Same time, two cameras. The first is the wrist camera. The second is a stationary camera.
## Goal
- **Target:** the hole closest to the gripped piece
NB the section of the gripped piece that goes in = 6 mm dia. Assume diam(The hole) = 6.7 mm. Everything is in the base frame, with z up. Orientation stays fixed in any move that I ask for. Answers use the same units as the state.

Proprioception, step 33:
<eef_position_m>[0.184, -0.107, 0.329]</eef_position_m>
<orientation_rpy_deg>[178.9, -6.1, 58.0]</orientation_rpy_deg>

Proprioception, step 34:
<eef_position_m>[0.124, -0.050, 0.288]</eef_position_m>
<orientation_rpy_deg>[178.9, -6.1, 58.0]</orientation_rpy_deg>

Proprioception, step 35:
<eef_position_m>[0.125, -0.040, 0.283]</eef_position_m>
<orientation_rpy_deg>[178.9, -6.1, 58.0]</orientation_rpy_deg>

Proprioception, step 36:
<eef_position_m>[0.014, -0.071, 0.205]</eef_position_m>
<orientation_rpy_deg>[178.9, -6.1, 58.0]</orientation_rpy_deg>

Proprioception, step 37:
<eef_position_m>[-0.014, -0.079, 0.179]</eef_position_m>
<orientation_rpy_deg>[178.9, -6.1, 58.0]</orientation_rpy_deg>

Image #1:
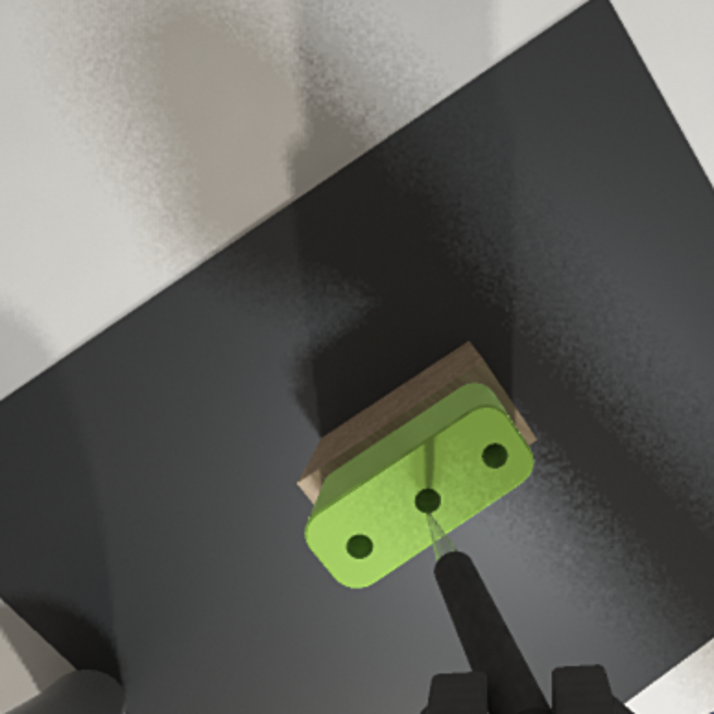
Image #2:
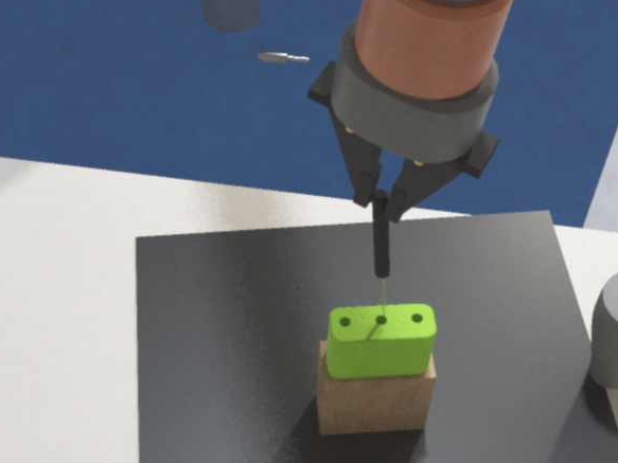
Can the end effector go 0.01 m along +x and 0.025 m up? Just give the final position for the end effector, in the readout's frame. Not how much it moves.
[-0.004, -0.079, 0.204]
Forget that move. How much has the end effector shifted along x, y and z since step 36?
[-0.028, -0.008, -0.026]
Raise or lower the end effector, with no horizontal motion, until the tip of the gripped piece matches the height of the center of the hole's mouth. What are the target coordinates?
[-0.014, -0.079, 0.179]
